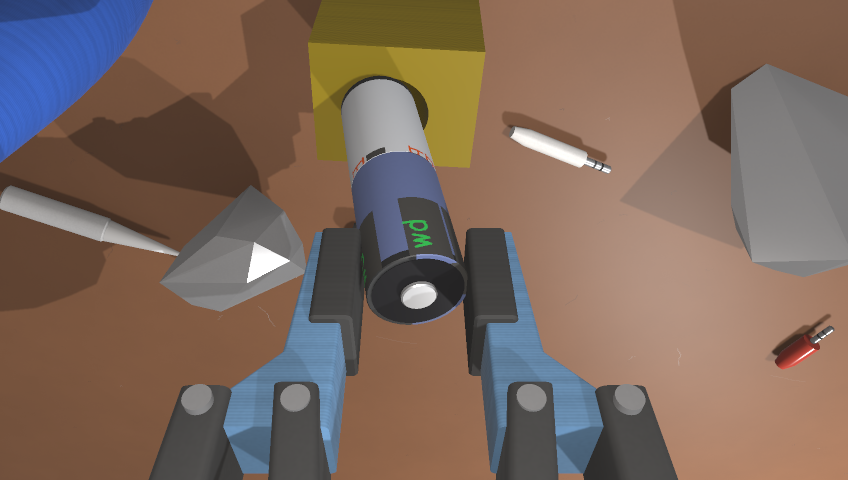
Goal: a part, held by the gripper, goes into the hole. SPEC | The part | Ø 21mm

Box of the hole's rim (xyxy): [348, 78, 428, 146]
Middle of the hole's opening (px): (388, 113)
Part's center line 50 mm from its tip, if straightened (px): (362, 229)

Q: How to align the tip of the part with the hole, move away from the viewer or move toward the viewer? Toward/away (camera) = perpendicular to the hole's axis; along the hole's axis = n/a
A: Away
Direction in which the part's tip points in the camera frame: [-0.16, -0.68, 0.72]
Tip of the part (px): (377, 108)

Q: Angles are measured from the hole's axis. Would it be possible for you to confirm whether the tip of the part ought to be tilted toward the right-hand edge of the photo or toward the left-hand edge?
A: It ought to be tilted toward the right-hand edge.
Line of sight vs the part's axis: 32 deg
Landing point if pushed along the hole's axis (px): (378, 105)

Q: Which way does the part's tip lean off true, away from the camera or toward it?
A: Away
